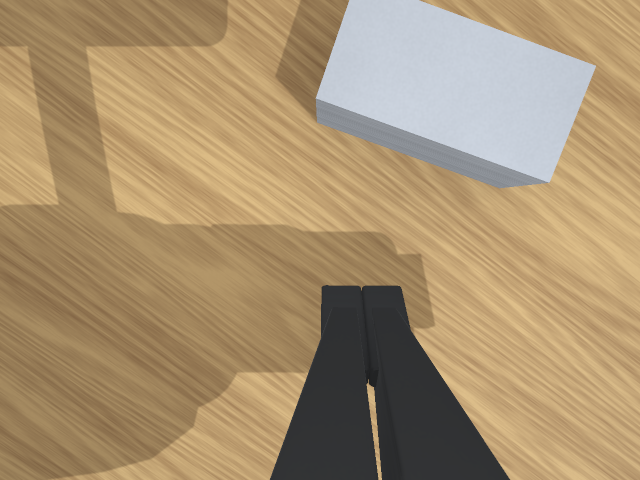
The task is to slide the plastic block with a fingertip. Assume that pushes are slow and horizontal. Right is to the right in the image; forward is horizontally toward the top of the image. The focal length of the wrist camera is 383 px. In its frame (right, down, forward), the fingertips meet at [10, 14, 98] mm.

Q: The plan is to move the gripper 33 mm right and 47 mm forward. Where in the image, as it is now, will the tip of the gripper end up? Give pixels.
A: [495, 103]

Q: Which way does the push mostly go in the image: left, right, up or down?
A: up

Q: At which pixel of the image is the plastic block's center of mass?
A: [438, 97]

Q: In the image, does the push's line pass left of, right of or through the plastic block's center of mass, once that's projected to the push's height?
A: Right of it

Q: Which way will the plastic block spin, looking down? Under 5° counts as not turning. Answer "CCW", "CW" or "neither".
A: CCW
